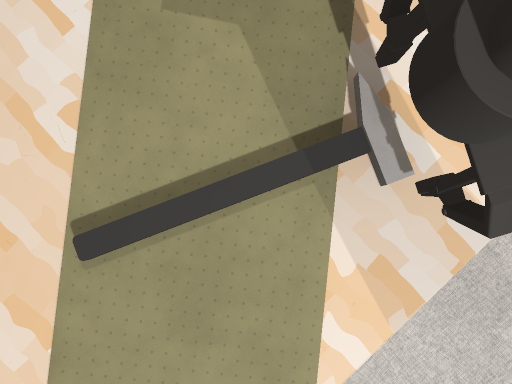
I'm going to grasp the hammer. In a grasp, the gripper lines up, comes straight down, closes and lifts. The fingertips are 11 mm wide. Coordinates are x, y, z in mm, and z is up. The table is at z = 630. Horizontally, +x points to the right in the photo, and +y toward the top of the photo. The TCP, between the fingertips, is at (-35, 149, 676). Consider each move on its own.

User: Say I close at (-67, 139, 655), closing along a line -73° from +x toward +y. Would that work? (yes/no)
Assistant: no

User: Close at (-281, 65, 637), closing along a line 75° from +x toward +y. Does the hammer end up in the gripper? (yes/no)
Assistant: no

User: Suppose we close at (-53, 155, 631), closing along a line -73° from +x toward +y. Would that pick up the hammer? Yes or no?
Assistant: No

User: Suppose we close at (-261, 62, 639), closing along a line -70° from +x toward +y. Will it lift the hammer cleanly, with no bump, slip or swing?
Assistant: No.

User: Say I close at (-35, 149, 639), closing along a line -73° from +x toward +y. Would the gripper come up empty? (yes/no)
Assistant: yes

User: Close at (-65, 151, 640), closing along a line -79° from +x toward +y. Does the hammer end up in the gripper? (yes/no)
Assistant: yes

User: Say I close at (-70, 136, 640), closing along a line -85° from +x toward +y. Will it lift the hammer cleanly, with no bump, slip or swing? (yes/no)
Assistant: yes

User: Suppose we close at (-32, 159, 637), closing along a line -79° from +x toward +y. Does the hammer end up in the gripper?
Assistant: No
